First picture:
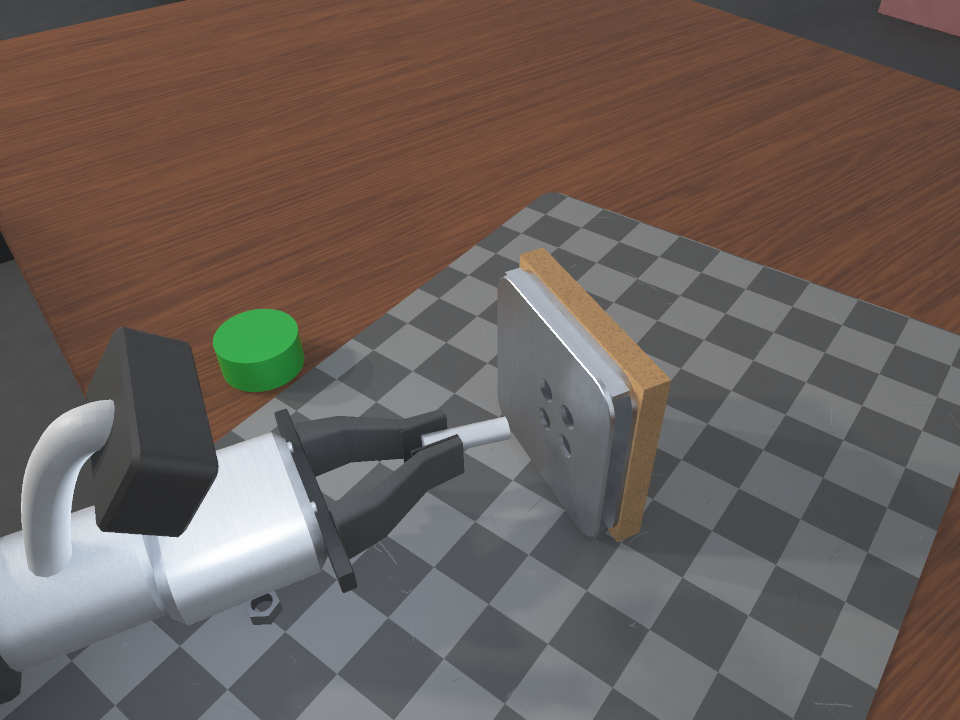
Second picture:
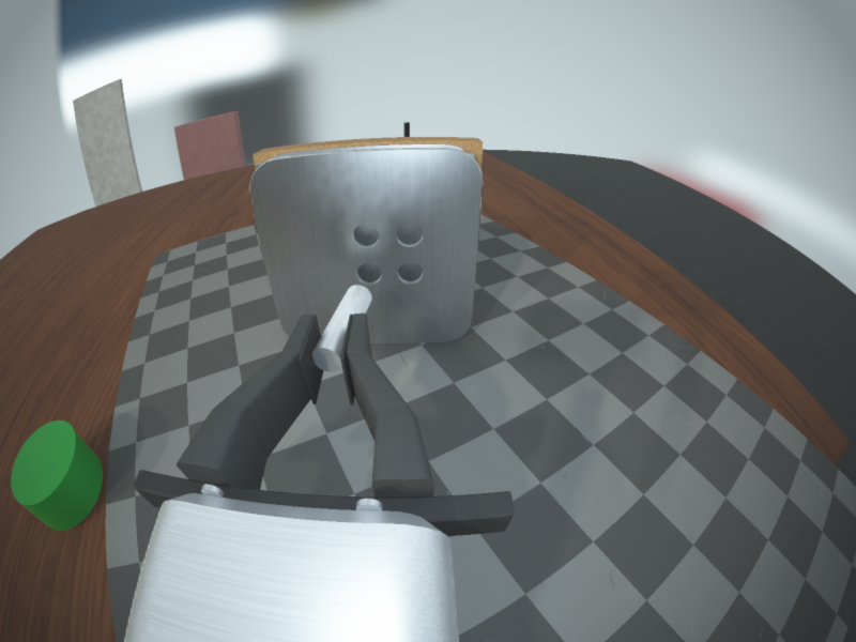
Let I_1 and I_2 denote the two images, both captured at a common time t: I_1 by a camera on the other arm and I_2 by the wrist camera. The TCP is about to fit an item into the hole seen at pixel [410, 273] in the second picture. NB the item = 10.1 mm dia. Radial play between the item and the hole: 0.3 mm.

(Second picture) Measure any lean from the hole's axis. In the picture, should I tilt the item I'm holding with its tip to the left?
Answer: Yes
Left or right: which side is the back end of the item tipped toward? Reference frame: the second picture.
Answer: Left
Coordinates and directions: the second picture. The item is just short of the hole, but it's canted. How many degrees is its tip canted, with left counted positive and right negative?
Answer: -9.7°
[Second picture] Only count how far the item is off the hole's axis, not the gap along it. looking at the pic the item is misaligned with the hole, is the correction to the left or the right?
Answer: to the right
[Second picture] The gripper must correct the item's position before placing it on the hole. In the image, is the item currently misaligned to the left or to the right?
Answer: To the left
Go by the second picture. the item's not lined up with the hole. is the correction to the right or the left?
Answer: to the right
